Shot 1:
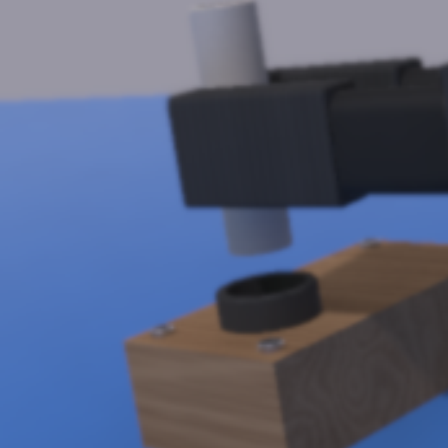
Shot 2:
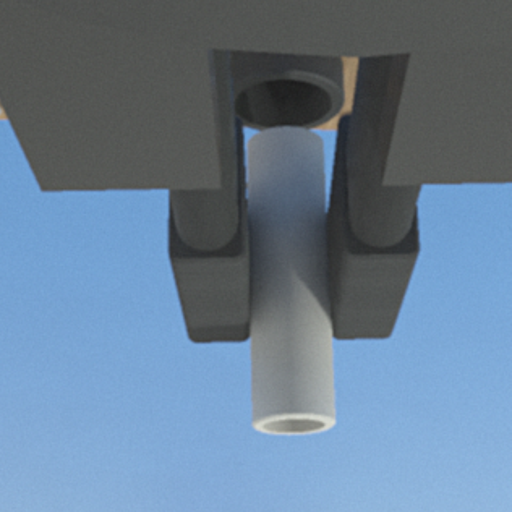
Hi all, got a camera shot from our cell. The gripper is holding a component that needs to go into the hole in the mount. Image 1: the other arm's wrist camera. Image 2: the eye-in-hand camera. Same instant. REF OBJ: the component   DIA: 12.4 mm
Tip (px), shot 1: [261, 247]
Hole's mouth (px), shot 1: [266, 284]
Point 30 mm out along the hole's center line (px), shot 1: [241, 130]
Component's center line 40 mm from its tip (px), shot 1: [227, 37]
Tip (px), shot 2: [285, 145]
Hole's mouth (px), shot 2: [283, 104]
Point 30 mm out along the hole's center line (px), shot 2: [288, 278]
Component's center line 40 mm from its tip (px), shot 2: [292, 386]
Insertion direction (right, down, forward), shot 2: [-0.03, -0.96, 0.29]
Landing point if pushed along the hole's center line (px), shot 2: [284, 103]
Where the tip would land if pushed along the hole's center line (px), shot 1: [266, 284]

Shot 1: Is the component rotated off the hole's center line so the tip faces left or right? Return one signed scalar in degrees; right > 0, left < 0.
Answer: 0
